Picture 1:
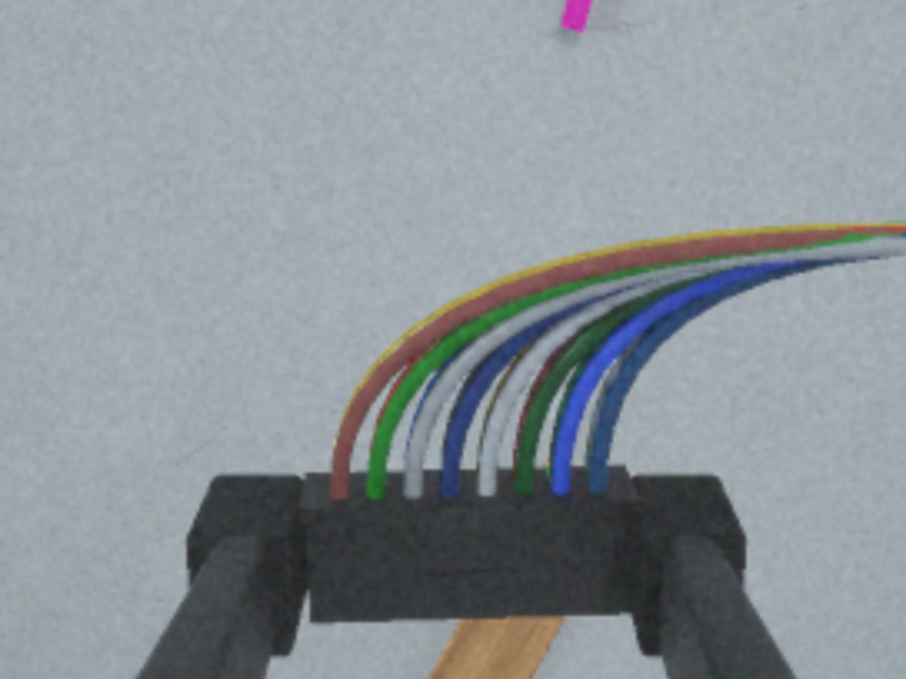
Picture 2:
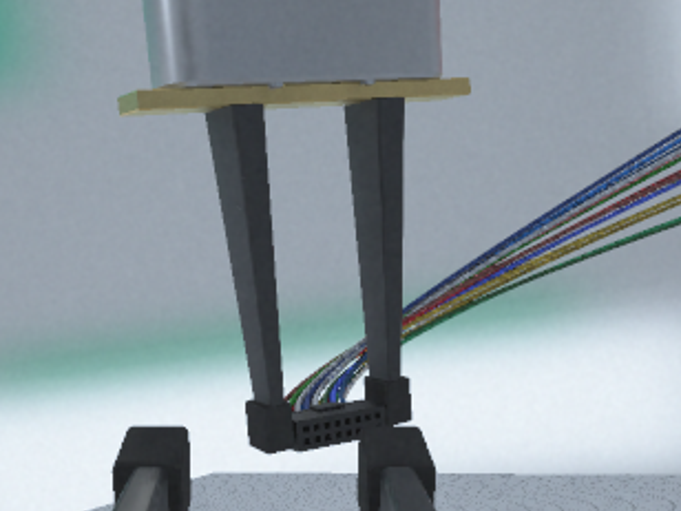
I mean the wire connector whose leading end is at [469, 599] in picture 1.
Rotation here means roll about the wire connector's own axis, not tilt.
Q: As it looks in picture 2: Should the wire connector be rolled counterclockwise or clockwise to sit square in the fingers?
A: Counterclockwise
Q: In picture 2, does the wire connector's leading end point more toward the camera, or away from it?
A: Toward
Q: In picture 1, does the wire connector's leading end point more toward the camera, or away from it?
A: Away
